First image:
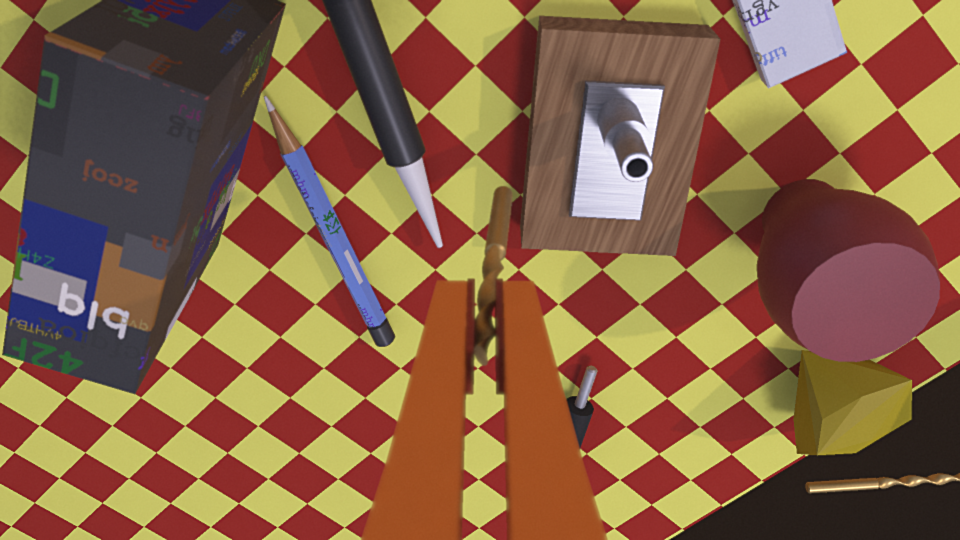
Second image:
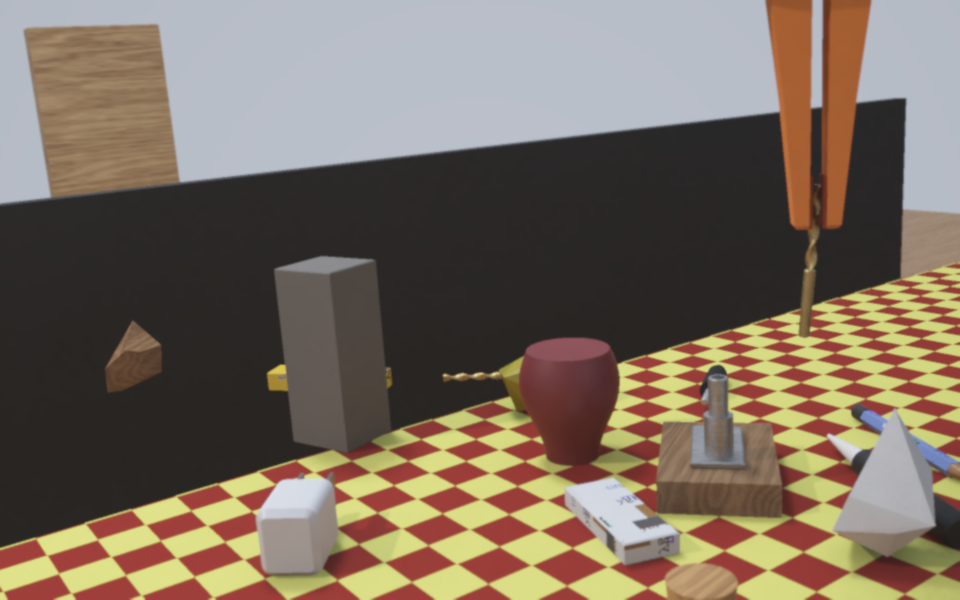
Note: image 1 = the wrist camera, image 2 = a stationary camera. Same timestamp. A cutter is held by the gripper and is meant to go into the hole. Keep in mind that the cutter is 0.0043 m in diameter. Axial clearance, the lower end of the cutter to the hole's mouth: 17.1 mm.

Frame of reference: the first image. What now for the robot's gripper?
Swing the cutter's rear end 4.3° right, pivoting on its leading end. Shift the cutter 32.3 mm right and 9.3 mm away from the camera. Then guide it straight in.
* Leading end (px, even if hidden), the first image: [503, 193]
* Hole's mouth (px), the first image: [637, 168]
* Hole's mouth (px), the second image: [718, 377]
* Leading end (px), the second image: [803, 336]
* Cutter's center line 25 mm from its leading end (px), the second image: [809, 275]
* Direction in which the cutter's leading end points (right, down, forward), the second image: [-0.01, 0.97, 0.24]
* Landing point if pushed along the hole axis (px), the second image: [803, 377]
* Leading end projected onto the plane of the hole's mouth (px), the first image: [502, 162]
